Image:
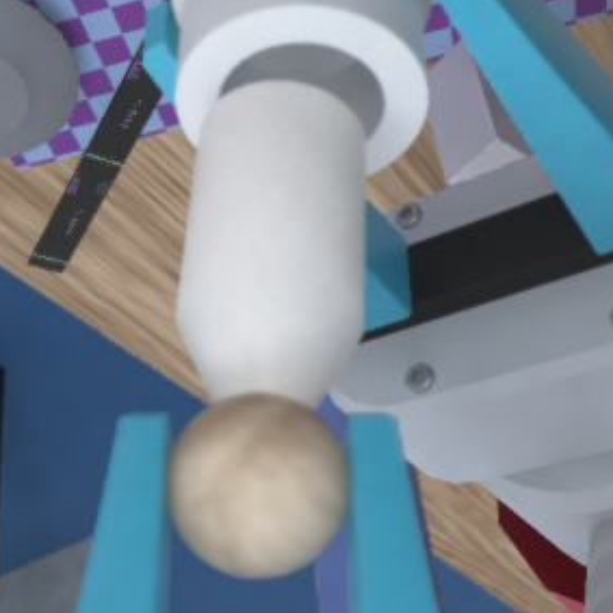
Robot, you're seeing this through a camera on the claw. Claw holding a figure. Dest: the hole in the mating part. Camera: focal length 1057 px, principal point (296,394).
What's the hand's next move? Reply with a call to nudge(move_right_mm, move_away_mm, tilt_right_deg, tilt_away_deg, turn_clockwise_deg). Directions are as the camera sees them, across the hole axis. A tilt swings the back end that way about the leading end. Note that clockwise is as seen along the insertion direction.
nudge(2.0, -1.0, 2, 2, 0)
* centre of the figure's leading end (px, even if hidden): (282,142)
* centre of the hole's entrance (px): (301,107)
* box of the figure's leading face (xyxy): [203, 81, 360, 196]
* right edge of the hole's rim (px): (384,108)
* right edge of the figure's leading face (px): (361,145)
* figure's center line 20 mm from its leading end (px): (272,288)
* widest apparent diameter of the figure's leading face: 157 px
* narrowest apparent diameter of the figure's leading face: 115 px
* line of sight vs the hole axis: 46°
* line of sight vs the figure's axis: 45°
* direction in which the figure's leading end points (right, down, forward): [0.04, -0.85, 0.53]
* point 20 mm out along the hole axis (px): (300,253)
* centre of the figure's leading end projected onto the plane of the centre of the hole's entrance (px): (283,113)
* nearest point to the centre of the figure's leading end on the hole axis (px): (301,136)
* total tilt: 3°
